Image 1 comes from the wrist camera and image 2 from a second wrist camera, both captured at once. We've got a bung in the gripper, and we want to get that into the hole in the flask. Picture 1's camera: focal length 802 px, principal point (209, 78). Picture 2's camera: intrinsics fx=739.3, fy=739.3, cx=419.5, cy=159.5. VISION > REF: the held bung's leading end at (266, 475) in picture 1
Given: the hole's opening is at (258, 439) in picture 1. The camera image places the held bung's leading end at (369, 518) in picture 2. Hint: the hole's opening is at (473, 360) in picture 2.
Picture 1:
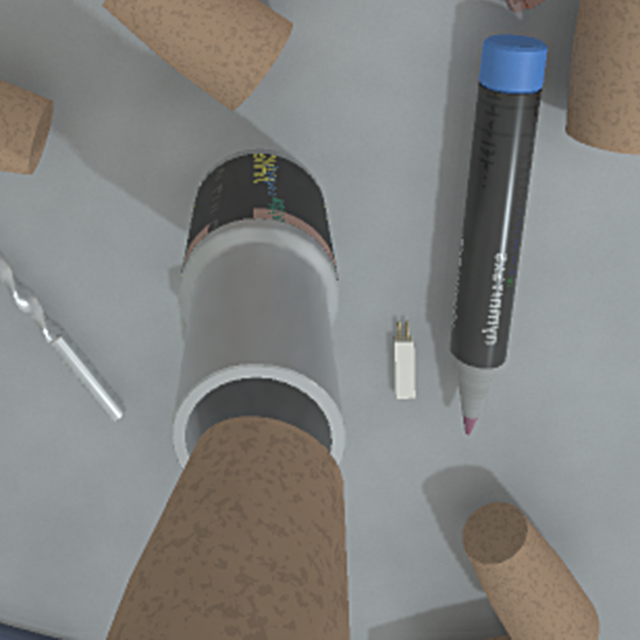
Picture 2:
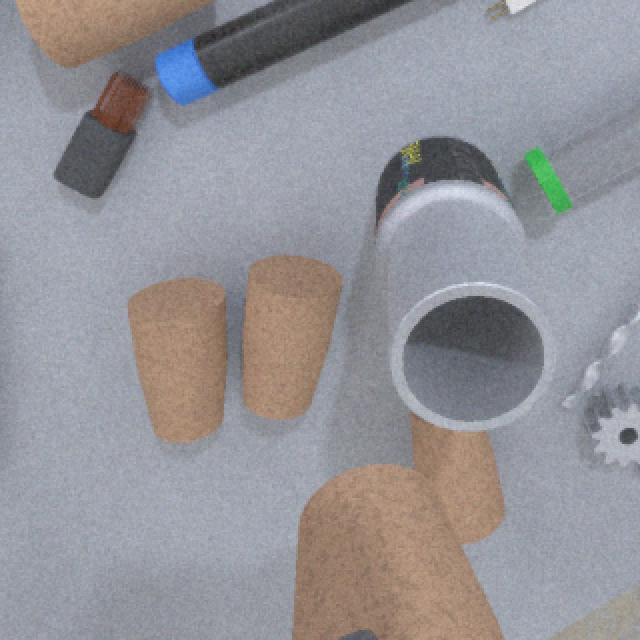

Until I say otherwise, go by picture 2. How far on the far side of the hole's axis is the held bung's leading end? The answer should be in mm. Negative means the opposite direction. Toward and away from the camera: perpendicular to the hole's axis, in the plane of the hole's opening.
6.5
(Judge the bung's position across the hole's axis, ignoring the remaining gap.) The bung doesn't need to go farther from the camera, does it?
No, it doesn't.
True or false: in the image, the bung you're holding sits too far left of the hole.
True
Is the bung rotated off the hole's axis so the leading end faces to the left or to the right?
left
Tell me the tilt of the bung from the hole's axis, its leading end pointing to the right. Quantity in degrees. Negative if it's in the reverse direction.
-10
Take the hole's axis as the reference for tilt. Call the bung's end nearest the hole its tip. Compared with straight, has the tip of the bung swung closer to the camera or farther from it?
closer
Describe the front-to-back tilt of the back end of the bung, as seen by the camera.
Leaning away from the camera
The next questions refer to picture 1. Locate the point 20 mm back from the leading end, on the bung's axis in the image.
(238, 608)
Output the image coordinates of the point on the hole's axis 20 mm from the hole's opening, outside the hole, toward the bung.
(257, 524)
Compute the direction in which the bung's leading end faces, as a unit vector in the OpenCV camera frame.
[0.24, -0.39, 0.89]
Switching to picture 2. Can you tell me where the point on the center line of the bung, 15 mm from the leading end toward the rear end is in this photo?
(386, 605)
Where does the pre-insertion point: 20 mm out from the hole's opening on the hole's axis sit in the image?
(486, 423)
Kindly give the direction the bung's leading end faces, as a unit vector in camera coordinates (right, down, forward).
[-0.22, -0.39, 0.90]
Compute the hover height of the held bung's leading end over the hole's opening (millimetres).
32.3 mm
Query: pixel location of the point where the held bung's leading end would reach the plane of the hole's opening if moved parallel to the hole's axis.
(373, 398)
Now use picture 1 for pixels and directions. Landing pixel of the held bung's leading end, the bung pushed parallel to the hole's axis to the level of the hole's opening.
(265, 343)
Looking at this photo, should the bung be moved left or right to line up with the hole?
It should be moved left.
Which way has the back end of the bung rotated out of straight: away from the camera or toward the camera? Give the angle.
Away from the camera, 7°
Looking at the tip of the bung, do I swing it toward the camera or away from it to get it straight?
Away
